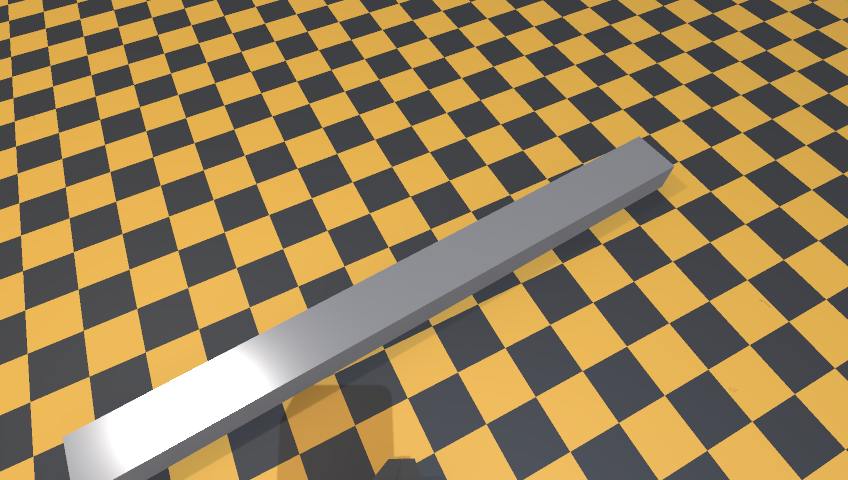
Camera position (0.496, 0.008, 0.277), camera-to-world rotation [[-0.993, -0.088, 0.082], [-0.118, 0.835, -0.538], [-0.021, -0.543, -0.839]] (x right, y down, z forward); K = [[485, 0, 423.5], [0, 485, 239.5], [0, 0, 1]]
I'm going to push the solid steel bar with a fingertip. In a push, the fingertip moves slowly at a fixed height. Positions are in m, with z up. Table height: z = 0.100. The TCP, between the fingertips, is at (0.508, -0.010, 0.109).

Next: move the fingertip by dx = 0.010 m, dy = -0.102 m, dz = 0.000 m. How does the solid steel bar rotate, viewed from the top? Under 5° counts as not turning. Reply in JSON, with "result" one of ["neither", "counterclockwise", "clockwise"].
{"result": "clockwise"}
